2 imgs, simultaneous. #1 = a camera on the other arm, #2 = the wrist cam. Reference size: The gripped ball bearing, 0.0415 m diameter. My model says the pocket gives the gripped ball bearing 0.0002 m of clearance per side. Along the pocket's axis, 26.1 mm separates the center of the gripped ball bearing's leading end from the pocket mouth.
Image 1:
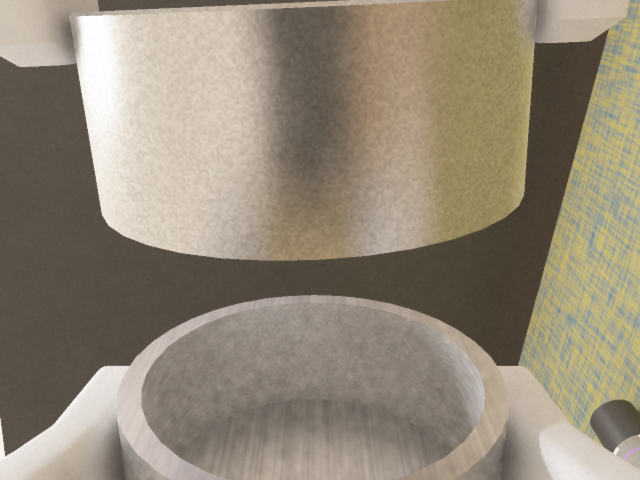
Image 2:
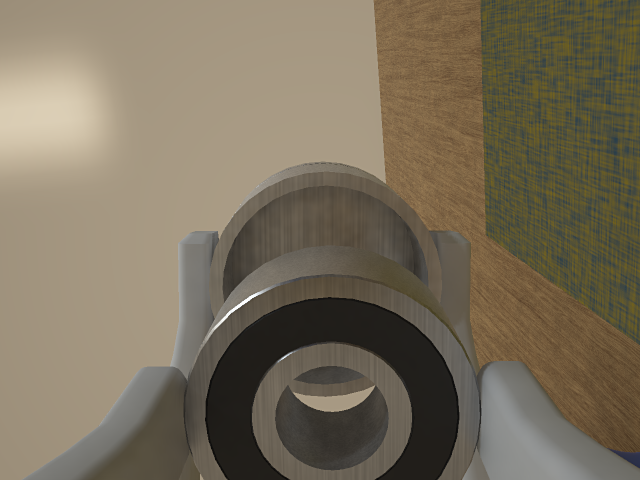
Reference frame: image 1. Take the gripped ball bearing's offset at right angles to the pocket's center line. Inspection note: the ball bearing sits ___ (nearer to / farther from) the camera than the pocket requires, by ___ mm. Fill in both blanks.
Nearer to, 6.2 mm
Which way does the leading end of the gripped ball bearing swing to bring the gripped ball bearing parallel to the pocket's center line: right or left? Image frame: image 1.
left
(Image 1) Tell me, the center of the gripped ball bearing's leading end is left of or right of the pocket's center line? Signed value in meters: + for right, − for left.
0.0000
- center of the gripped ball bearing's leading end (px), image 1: (312, 184)
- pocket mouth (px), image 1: (313, 374)
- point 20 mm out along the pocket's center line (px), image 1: (312, 222)
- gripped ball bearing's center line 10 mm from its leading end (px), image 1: (307, 85)
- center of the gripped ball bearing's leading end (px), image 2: (331, 367)
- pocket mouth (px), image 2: (326, 288)
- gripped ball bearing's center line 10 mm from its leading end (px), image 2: (331, 394)
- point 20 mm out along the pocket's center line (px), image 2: (330, 320)
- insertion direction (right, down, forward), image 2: [-0.03, -0.20, 0.98]
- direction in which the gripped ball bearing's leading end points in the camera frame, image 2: [0.02, -0.21, 0.98]
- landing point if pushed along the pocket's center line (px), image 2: (326, 317)
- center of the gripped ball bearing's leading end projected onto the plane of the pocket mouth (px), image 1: (313, 402)
